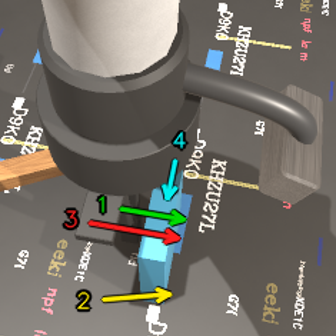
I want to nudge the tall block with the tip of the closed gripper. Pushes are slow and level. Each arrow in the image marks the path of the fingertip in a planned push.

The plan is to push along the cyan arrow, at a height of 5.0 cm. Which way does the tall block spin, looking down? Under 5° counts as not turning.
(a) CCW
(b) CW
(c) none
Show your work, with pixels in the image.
The push goes from (175, 161) to (167, 198).
In the image, it goes mostly down.
The center of mass is at (161, 235). Projected to the push's height, it's at (161, 229).
The push's line passes through the center of mass.
Pushing down, through the center of mass, slides it with almost no turn.
Answer: c
